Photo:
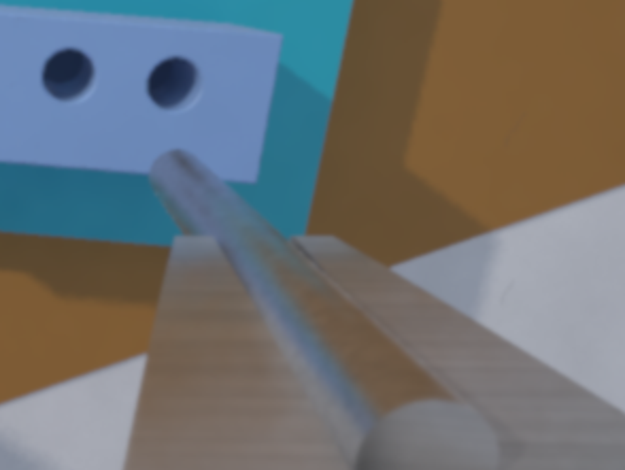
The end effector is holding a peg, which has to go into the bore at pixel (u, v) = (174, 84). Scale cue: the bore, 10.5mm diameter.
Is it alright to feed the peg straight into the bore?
Not yet. Shift the peg 2.1 mm right and 14.3 mm up in the image. Then slide it straight in.
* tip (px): (176, 175)
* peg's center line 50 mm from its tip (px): (273, 286)
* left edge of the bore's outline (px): (147, 84)
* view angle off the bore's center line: 15°
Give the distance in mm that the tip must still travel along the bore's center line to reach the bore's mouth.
Unclear when looking along the axis: roughly 3 to 19 mm. A side view would settle it.
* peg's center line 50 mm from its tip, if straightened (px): (272, 292)
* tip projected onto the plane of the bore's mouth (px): (159, 155)
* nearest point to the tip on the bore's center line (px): (193, 97)
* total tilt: 1°
